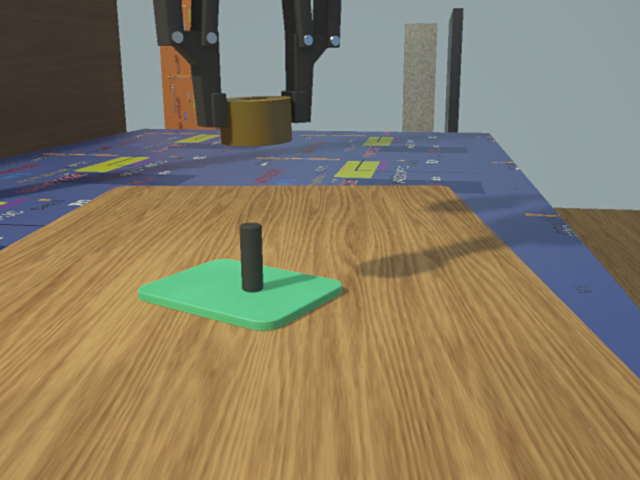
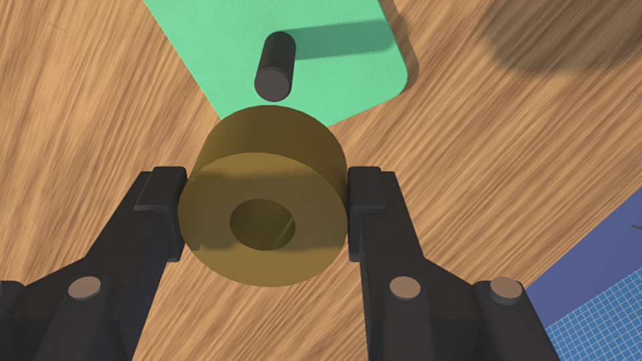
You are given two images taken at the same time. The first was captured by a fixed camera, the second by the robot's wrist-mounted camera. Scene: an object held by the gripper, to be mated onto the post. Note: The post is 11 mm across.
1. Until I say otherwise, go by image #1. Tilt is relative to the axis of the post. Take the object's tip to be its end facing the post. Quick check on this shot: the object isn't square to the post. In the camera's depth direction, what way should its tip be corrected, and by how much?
Toward the camera, 2°
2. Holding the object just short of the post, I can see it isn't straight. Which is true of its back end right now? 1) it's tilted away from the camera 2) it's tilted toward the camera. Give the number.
2
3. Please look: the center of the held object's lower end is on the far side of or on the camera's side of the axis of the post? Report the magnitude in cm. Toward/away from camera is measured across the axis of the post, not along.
camera's side, 0.18 cm
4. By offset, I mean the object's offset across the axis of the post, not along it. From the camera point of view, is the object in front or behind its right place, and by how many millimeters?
In front, 1.8 mm
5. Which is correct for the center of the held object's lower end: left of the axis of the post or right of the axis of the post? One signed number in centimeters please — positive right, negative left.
0.43
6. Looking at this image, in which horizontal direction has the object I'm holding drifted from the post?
To the right.
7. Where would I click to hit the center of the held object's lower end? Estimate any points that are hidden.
[257, 141]
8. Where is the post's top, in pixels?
[250, 224]
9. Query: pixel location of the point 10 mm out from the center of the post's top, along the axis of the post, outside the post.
[249, 204]
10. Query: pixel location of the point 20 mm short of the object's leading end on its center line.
[254, 98]
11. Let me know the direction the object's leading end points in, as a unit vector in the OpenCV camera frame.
[0.03, 0.96, 0.27]
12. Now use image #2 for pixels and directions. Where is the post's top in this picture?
[272, 85]
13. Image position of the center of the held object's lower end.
[273, 171]
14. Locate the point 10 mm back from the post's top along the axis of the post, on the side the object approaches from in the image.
[270, 100]
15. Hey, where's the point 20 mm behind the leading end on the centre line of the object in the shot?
[262, 225]
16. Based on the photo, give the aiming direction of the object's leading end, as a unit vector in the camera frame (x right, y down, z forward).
[0.04, -0.55, 0.83]
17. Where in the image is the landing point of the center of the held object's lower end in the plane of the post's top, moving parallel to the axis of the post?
[284, 97]
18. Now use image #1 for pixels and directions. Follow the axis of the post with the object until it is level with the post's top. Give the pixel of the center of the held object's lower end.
[259, 225]
